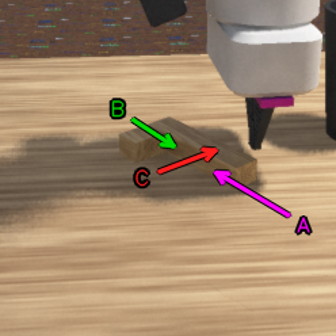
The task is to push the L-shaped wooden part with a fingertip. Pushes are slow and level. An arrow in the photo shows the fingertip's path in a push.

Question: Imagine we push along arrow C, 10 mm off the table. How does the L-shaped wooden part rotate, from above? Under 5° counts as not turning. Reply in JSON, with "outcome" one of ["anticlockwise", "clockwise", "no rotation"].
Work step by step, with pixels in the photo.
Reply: The push goes from [159, 171] to [215, 150].
In the photo, it goes mostly right.
The center of mass is at [186, 148].
The push's line passes below the center of mass.
Pushing right, below the center of mass, turns it counterclockwise.
Answer: {"outcome": "anticlockwise"}
